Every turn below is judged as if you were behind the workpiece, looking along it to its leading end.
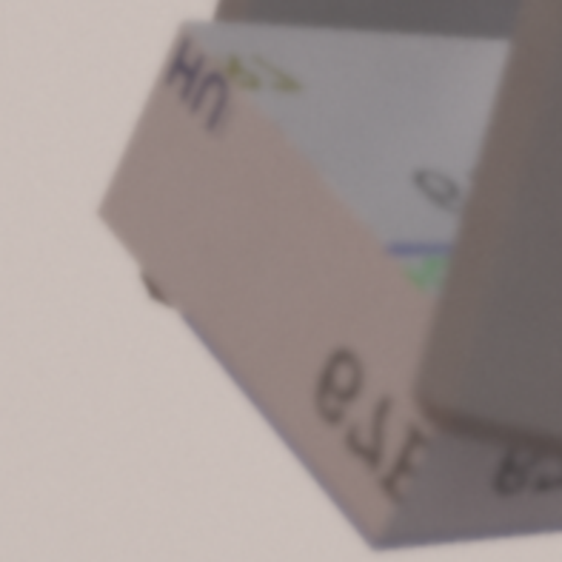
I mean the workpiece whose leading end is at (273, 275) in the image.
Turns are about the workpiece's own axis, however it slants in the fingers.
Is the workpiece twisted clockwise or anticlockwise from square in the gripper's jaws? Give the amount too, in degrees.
anticlockwise, 28.0°
